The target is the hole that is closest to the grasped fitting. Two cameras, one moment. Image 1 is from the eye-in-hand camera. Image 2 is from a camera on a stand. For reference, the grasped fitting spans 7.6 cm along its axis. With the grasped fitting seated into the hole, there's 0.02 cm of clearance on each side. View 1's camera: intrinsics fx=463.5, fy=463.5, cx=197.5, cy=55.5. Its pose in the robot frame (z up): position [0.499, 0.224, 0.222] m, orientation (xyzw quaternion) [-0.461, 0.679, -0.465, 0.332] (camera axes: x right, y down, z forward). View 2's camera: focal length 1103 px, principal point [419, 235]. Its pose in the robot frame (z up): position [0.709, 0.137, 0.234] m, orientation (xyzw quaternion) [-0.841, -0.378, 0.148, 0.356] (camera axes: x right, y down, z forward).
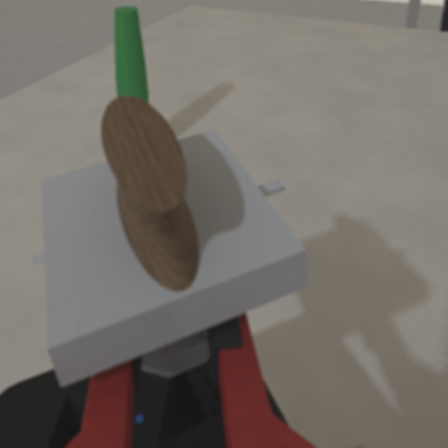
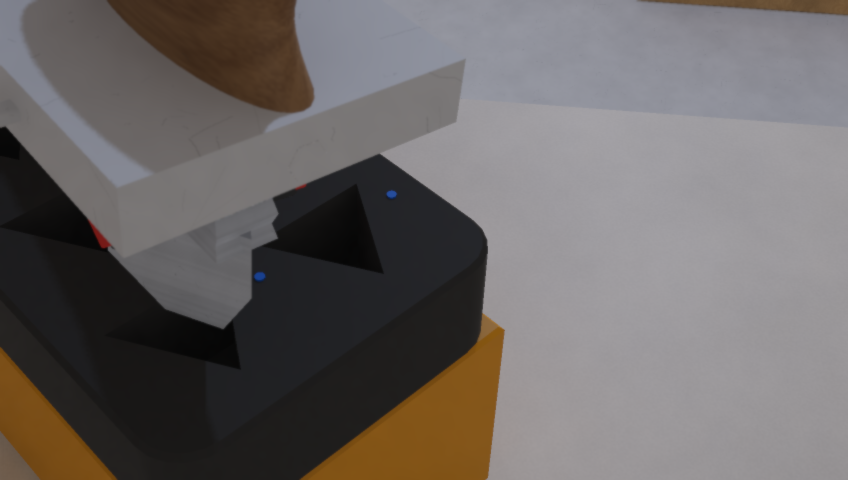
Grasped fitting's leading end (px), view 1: [184, 360]
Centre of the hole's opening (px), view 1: [192, 396]
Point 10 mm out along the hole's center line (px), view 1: [191, 372]
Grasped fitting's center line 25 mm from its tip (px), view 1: [171, 298]
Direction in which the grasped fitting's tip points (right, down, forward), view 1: [0.13, 0.92, 0.38]
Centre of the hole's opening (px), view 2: [189, 321]
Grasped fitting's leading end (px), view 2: [203, 307]
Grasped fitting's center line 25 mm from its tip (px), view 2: [199, 193]
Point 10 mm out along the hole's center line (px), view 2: [182, 283]
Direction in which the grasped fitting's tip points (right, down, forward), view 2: [-0.10, 0.76, 0.65]
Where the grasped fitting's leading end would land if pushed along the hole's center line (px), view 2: [208, 337]
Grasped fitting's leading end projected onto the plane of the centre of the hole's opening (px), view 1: [185, 379]
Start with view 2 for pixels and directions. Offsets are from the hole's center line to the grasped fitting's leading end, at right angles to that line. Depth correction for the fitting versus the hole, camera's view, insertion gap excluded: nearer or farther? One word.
farther
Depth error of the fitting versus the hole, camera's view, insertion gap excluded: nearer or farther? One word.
nearer
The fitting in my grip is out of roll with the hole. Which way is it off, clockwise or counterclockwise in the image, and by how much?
Clockwise, by 4°.
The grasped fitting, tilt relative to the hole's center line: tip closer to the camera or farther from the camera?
Closer
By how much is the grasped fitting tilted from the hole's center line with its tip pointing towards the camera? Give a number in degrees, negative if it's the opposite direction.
+3
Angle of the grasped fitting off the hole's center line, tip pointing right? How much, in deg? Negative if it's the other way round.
-6
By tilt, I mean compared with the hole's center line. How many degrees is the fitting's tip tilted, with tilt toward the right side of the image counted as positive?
-6°
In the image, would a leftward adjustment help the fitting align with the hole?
Yes
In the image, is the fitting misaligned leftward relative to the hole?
No
